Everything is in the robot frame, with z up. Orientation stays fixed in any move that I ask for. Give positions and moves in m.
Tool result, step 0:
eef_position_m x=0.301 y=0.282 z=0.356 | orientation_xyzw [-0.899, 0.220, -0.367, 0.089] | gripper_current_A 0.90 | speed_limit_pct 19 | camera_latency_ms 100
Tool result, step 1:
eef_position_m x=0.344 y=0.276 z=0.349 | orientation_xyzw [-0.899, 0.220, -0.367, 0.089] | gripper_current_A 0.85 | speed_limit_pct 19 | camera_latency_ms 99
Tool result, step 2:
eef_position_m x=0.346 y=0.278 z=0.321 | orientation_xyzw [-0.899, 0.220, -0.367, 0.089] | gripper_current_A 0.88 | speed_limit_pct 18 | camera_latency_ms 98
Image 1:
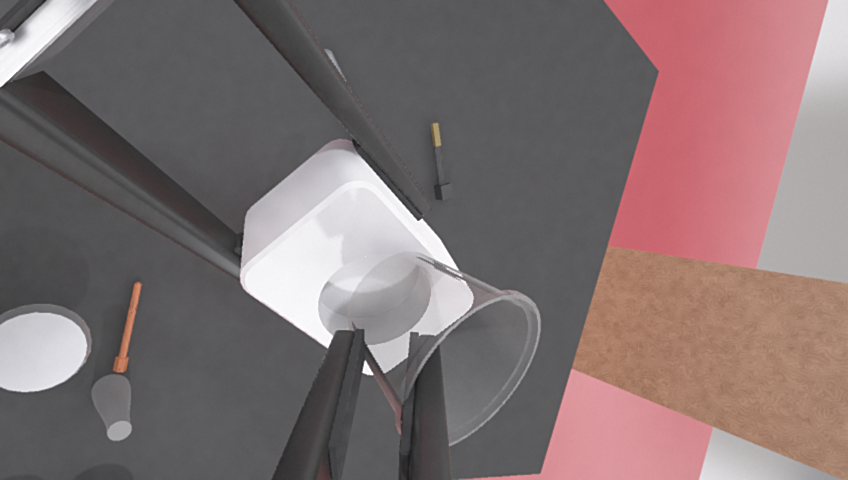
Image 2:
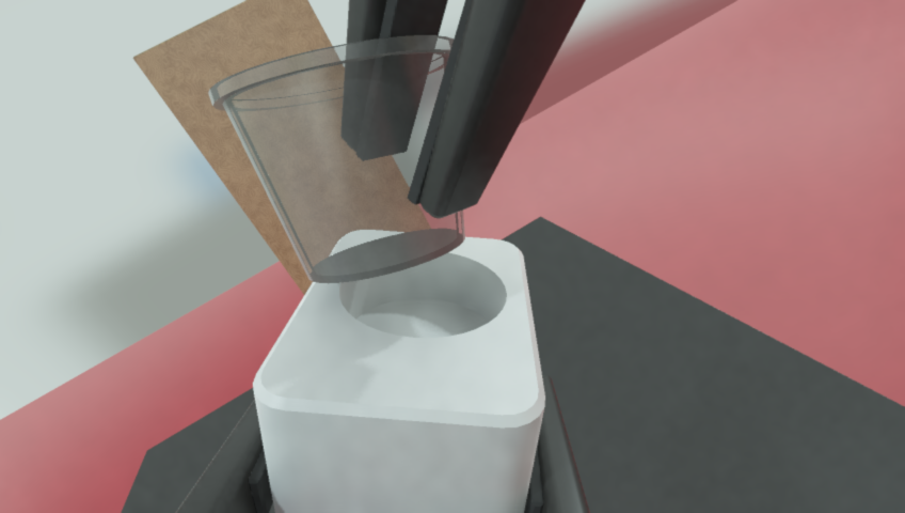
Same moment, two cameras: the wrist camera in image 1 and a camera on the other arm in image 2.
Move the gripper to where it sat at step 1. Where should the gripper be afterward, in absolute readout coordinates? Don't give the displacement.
x=0.344 y=0.276 z=0.349
